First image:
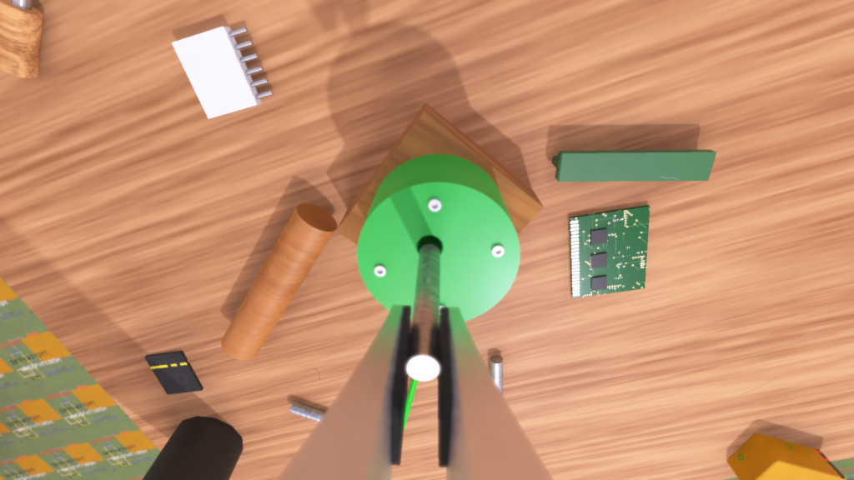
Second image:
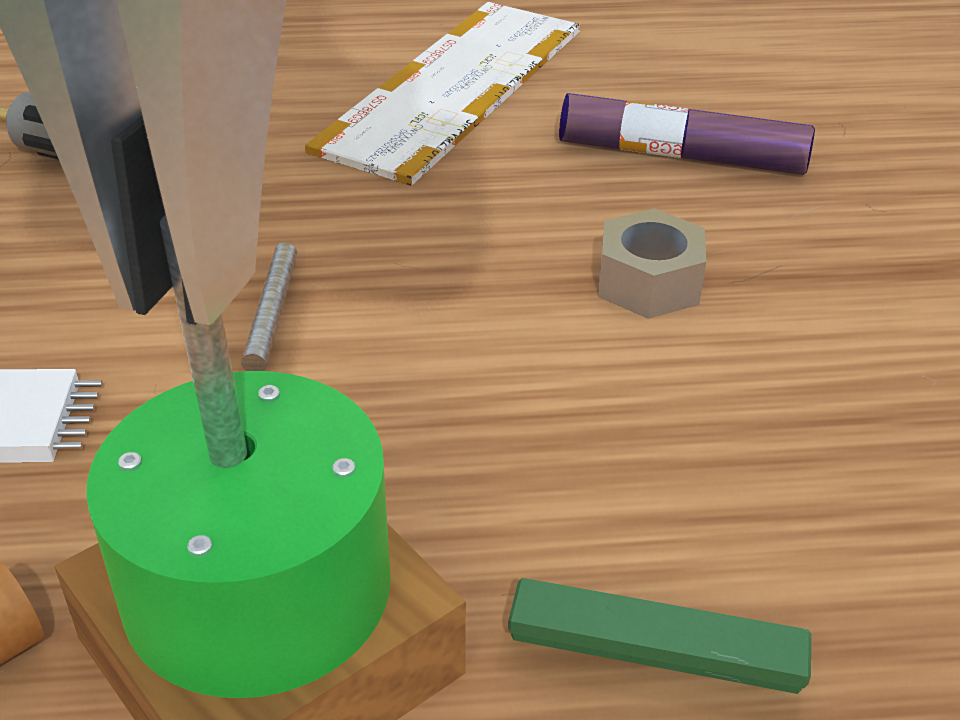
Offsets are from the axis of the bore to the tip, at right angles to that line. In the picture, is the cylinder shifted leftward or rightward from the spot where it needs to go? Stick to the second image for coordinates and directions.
It's shifted leftward.
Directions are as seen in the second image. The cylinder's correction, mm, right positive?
1.1 mm
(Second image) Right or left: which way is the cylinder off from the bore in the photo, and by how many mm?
Left, 1.1 mm
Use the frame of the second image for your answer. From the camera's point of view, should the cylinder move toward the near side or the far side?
Toward the far side.
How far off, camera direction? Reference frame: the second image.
2.1 mm too close to the camera.
